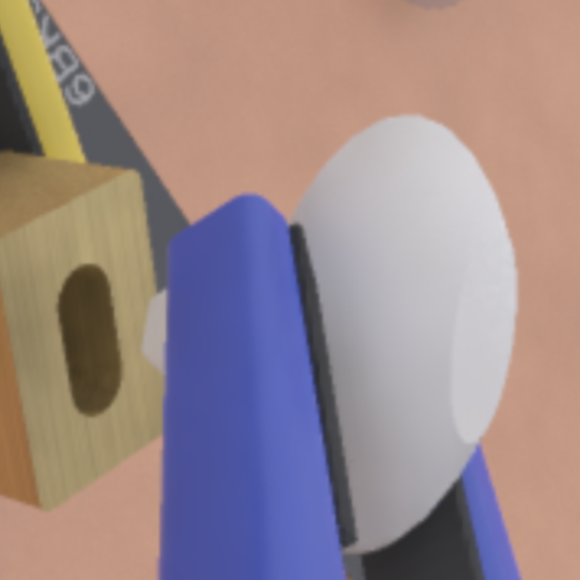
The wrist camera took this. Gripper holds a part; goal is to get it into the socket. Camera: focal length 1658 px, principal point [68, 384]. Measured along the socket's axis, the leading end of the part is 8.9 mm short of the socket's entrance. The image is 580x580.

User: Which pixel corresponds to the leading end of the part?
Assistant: [155, 328]
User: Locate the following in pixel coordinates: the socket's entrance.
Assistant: [90, 341]
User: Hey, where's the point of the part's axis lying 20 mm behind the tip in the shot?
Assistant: [308, 331]
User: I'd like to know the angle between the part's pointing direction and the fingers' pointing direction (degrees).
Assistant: 54
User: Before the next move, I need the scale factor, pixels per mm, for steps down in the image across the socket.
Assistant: 10.1
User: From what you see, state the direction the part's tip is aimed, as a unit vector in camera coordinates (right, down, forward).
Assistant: [-0.61, -0.04, 0.79]
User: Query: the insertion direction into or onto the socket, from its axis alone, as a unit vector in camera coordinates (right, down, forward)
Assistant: [-0.73, -0.20, 0.65]
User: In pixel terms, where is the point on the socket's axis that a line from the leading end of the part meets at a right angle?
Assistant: [159, 357]
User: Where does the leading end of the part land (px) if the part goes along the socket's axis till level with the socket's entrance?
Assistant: [86, 312]
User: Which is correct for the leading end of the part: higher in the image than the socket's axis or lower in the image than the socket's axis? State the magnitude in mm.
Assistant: 3 mm higher
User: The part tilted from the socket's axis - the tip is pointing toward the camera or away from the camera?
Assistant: away
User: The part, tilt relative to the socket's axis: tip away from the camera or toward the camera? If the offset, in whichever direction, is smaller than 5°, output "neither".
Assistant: away
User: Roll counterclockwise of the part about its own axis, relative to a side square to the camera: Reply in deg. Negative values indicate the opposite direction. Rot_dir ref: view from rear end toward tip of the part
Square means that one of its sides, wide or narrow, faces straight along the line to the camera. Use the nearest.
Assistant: -11
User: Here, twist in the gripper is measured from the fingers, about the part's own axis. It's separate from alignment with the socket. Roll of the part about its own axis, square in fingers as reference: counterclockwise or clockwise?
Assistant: counterclockwise
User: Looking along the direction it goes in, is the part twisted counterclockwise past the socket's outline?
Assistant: No.
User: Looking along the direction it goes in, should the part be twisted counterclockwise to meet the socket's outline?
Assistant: Yes.
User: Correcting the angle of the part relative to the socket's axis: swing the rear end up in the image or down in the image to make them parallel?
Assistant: down
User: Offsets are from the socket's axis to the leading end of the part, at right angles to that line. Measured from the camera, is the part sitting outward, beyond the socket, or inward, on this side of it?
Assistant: Inward
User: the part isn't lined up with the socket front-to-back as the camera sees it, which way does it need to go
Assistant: back, away from the camera
